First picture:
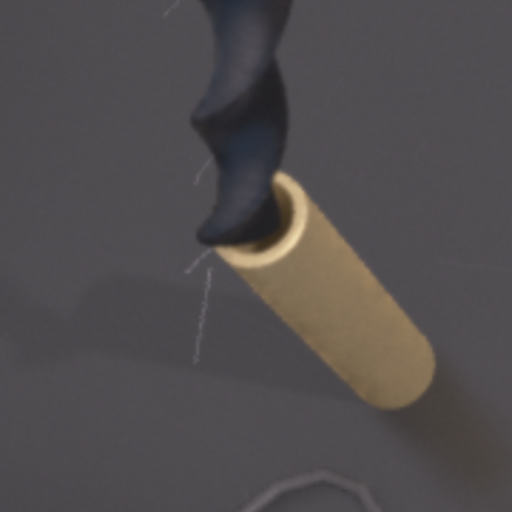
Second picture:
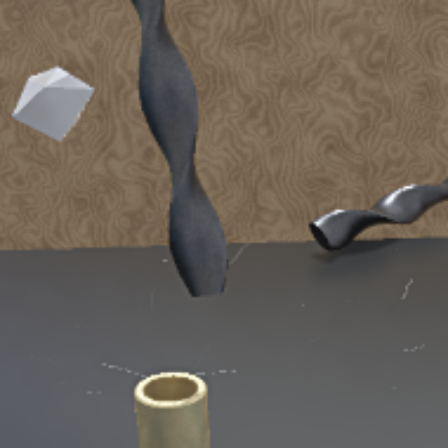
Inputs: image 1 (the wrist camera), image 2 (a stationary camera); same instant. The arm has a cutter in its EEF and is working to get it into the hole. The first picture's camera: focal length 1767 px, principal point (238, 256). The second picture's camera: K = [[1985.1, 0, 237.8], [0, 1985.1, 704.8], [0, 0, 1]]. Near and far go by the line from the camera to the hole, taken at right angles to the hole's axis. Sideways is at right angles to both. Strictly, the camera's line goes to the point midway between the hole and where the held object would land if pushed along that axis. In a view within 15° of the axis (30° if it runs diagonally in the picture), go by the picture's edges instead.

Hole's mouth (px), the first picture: (256, 216)
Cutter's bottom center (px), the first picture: (238, 228)
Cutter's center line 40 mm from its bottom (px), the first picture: (238, 60)
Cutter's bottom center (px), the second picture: (207, 294)
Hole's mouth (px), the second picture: (170, 388)
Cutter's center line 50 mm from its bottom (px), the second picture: (158, 45)
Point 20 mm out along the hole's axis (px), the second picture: (163, 301)
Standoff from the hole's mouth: 1.78 cm
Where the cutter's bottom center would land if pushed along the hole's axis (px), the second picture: (212, 371)
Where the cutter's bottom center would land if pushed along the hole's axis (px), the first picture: (286, 278)
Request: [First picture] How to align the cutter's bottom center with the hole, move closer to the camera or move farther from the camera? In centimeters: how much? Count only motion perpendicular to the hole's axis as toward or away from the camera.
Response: Farther, 1.10 cm
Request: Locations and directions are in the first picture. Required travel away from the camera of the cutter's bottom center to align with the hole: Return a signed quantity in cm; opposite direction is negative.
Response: 1.10
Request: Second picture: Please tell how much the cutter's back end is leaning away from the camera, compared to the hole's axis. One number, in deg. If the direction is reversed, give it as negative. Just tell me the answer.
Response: 21
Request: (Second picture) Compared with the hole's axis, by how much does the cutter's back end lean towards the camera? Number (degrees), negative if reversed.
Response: -21
